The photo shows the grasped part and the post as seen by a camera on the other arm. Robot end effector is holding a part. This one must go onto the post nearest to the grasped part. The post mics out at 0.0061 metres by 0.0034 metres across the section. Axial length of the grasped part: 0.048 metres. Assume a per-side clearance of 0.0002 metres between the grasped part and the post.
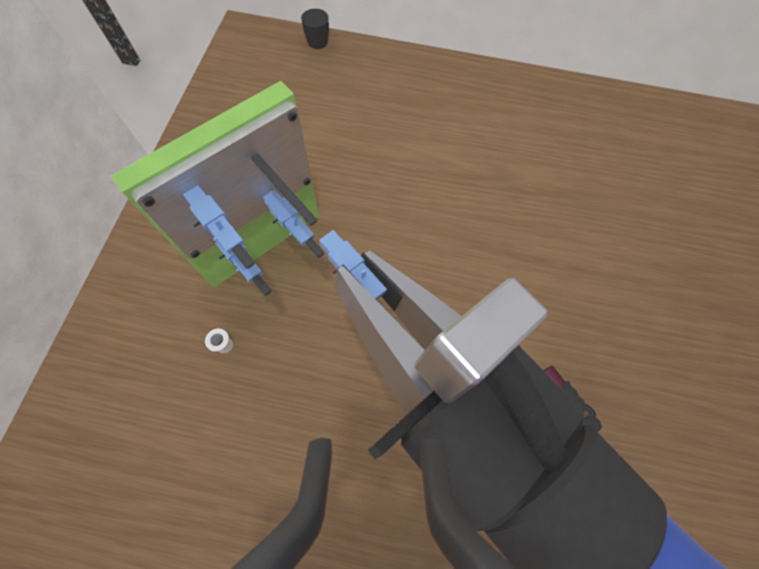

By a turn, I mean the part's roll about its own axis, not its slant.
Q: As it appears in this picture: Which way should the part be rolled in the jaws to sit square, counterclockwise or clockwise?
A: clockwise
